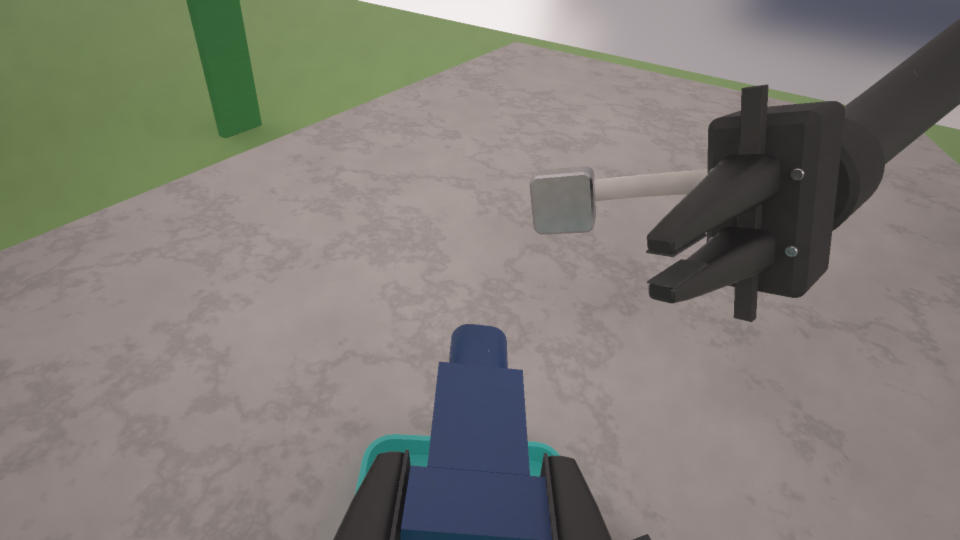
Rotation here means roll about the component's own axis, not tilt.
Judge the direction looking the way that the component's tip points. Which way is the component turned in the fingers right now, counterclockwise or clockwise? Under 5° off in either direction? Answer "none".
Clockwise

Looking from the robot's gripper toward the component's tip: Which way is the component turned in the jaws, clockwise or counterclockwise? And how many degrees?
Clockwise, 6°

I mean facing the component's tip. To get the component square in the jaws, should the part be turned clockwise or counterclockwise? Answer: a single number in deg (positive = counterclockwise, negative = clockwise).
-6

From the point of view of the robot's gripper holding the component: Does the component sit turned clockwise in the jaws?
Yes
